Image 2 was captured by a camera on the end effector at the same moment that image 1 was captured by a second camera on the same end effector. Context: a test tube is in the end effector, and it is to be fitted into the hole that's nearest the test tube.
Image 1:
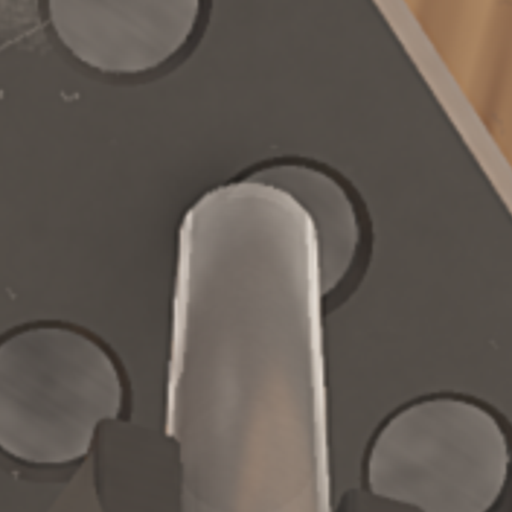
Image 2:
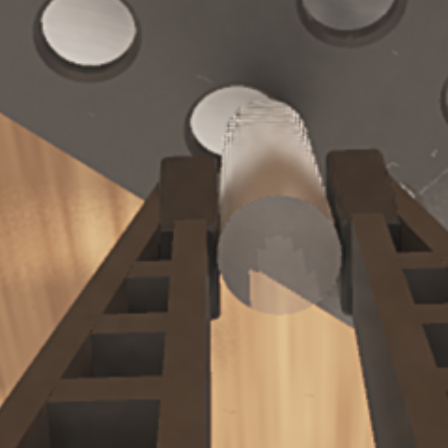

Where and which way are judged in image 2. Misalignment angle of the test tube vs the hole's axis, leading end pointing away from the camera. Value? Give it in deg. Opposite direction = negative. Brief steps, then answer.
If it were straight, the test tube would be seen about 31° from end-on
It's seen about 11° from end-on
Its back end leans 31 - 11 = 20° closer to the camera, so its leading end points farther from the camera
Answer: 20
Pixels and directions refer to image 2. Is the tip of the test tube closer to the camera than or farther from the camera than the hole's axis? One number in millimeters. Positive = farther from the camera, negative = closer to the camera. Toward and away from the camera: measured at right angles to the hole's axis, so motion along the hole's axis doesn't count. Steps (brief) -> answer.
Leading end at (265, 139), hole at (236, 130)
Gap along the axis ≈ 3.6 mm
Pushed straight in, it lands at (264, 126)
Its miss has a component of 1.9 px closer to the camera
Scale that way ≈ 6.14 px/mm
Offset = 1.9 / 6.14 = 0.3 mm
Answer: -0.3
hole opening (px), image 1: (287, 241)
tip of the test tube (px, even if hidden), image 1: (247, 239)
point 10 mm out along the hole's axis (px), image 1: (301, 258)
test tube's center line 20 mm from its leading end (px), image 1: (246, 359)
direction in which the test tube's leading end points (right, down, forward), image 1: [0.08, -0.52, 0.85]
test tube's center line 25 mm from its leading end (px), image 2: (269, 177)
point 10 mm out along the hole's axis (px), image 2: (238, 168)
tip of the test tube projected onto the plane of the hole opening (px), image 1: (243, 233)
